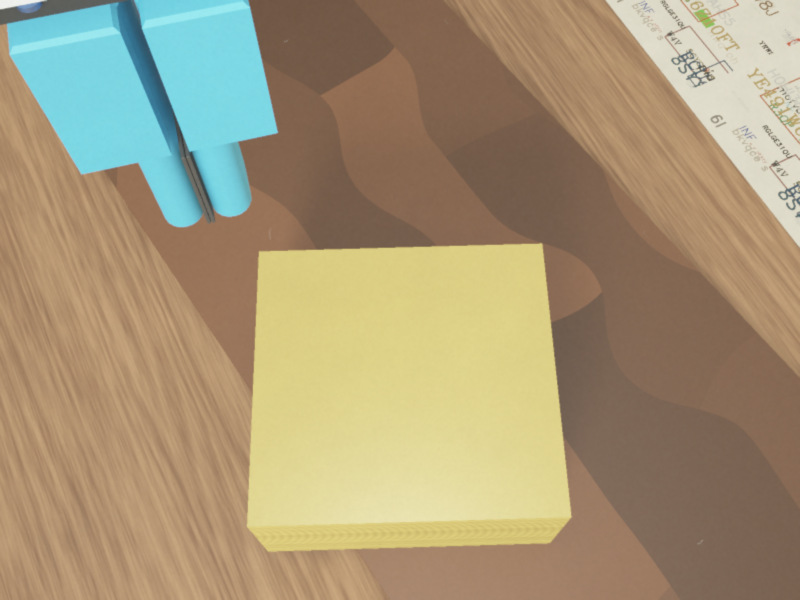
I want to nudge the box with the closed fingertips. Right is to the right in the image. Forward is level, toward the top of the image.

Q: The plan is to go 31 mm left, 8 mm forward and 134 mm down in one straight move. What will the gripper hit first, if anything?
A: Nothing
